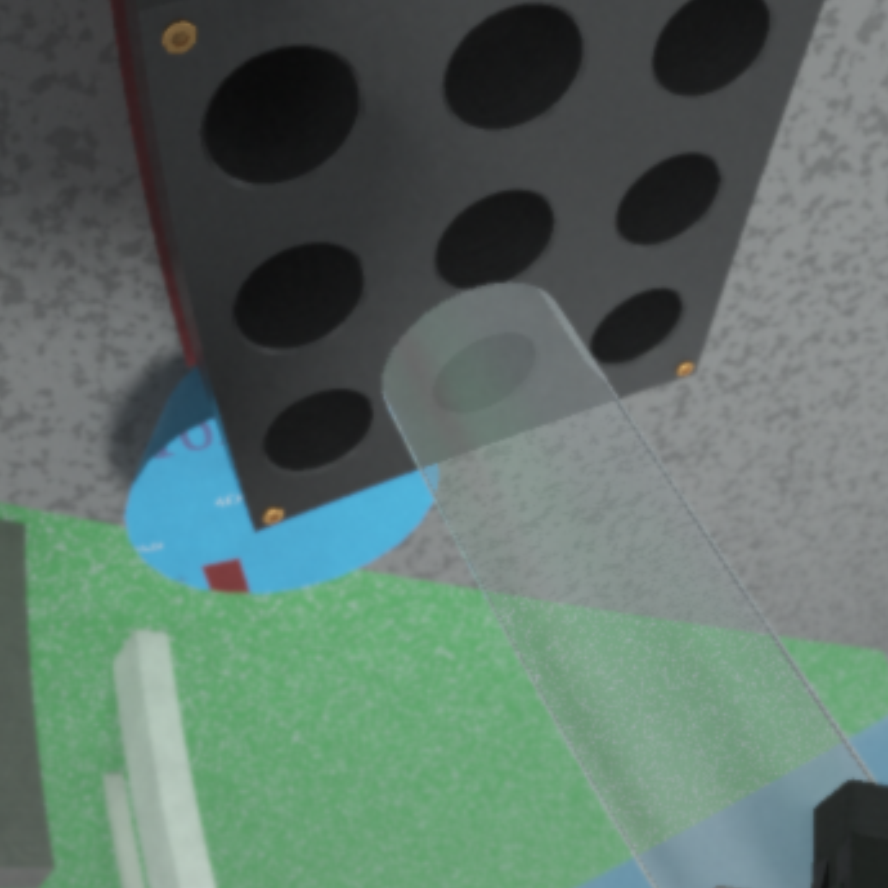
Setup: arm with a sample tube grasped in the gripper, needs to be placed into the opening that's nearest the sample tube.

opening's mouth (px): (284, 120)
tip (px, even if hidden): (470, 352)
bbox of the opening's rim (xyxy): [205, 49, 360, 186]
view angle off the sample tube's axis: 52.8 deg
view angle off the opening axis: 35.7 deg
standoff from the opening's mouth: 57.3 mm
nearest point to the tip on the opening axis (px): (398, 364)
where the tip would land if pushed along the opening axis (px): (342, 116)
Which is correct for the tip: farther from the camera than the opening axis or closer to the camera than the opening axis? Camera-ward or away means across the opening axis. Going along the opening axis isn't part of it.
farther
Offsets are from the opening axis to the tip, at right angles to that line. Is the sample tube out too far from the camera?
Yes
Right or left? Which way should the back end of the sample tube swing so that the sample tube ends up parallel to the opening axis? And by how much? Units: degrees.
0.0 deg
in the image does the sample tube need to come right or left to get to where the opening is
left
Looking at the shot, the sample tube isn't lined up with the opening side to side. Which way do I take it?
Left
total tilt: 0.0 deg
